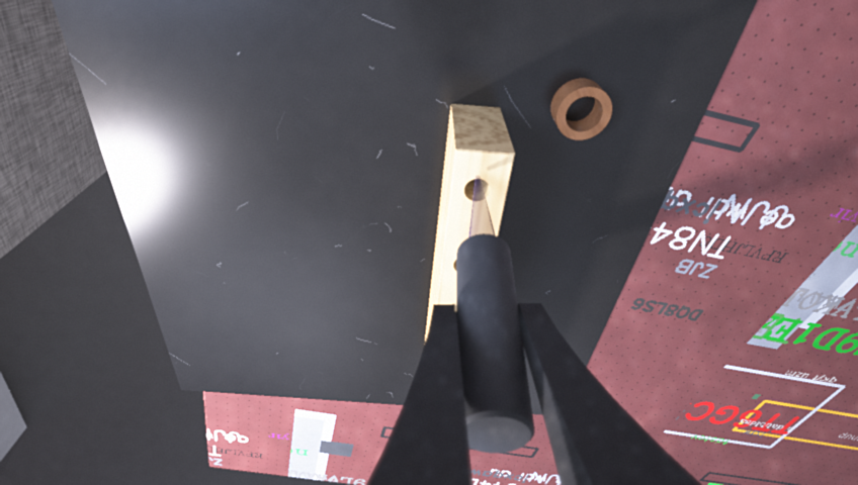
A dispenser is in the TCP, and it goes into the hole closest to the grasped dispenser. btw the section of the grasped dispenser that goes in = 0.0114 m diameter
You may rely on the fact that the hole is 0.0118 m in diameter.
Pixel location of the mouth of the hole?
[476, 190]
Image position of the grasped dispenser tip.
[477, 177]
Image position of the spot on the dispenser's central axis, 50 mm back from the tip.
[482, 251]
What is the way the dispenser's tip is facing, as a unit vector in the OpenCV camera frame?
[0.05, -0.63, 0.77]
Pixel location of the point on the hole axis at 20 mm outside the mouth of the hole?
[480, 213]
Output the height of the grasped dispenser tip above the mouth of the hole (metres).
0.0035 m
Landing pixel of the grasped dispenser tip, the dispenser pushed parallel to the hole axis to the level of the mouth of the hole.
[477, 173]
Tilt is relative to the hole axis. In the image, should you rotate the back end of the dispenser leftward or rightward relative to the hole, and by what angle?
Rightward, 3°
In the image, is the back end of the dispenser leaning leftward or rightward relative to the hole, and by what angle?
Leftward, 3°
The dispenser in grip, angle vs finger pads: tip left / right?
right
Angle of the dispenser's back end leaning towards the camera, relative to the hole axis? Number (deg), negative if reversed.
-3
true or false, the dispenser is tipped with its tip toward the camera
true
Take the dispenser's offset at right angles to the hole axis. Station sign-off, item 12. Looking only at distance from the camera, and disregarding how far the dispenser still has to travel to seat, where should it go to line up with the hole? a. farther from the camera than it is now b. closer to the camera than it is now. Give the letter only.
a
